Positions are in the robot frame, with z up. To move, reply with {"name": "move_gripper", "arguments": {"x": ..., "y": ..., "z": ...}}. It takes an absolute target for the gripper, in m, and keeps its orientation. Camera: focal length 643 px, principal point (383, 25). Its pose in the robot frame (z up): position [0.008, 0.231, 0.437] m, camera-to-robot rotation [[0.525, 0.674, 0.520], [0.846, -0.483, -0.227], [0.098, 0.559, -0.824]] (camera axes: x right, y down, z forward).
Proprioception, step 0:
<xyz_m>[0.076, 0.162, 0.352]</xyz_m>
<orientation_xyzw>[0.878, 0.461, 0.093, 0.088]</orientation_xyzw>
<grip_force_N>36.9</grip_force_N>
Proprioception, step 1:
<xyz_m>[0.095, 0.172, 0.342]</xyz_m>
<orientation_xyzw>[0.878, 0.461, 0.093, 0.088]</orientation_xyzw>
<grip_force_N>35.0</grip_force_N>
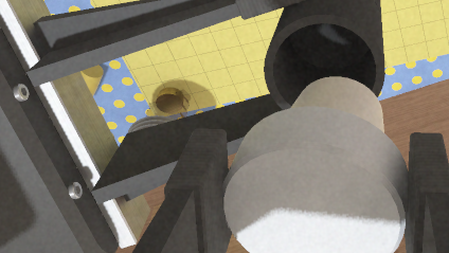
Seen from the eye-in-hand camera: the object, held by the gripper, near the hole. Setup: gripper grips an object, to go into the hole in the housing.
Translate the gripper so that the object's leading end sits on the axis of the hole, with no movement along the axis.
{"name": "move_gripper", "arguments": {"x": 0.090, "y": 0.170, "z": 0.341}}
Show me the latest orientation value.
[0.878, 0.461, 0.093, 0.088]
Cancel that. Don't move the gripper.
{"name": "move_gripper", "arguments": {"x": 0.095, "y": 0.172, "z": 0.342}}
